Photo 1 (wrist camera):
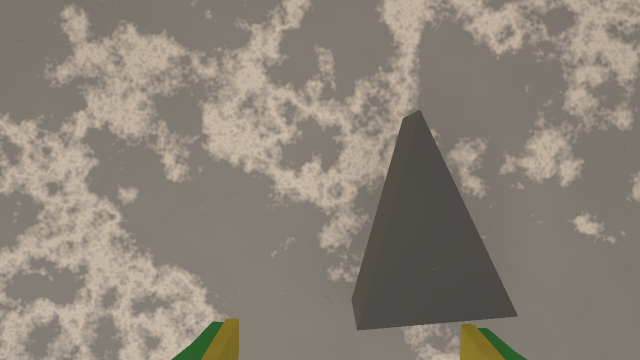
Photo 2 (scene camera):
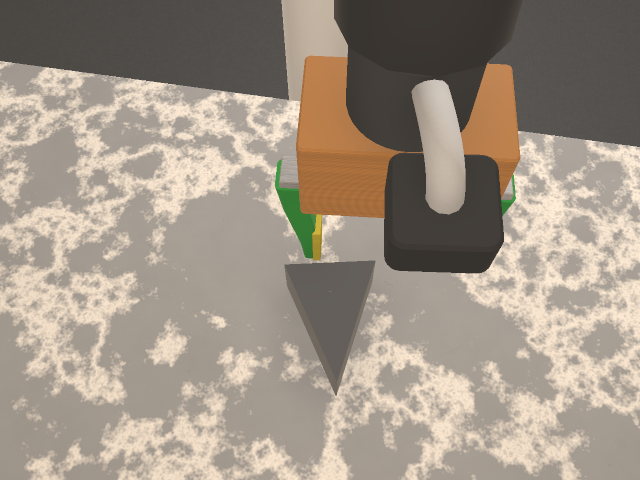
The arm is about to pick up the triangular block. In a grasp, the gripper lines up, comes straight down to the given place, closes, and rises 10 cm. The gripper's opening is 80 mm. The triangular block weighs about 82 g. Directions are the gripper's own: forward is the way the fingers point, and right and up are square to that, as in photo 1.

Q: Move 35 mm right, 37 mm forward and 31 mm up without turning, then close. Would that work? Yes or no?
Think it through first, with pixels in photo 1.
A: Open fingertips: (336, 240) and (517, 244)
Their height above the table: 8 mm
Way in: clear.
The fingers overlap it by 28 mm from their tips.
Width at the pads: 48 mm
Once gripped, the pads press on it about 20° from head-on.
Weight: about 82 g
Center of mass: (421, 243), 2 mm horizontally from the middle of where it's gripped
The pads can hold that.
Answer: Yes

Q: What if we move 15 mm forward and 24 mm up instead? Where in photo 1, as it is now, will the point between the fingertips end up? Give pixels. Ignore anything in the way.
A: (348, 268)

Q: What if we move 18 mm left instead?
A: (300, 342)

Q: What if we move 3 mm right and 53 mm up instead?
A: (362, 199)

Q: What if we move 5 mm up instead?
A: (349, 329)

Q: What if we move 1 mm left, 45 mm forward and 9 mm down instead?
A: (341, 321)

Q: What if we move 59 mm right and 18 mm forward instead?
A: (493, 329)
